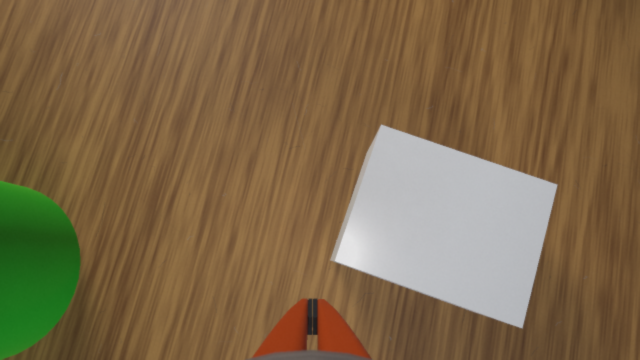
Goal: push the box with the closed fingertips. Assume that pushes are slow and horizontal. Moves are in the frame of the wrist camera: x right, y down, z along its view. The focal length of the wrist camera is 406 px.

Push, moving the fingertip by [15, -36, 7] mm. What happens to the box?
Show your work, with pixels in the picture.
The push goes from [312, 306] to [350, 211].
In the picture, it goes mostly up.
The center of mass is at [431, 226]. Projected to the push's height, it's at [441, 223].
The push's line passes left of the center of mass.
Pushing up, left of the center of mass, turns it clockwise.
Answer: It slides, and turns clockwise by about 25° (seen from above).
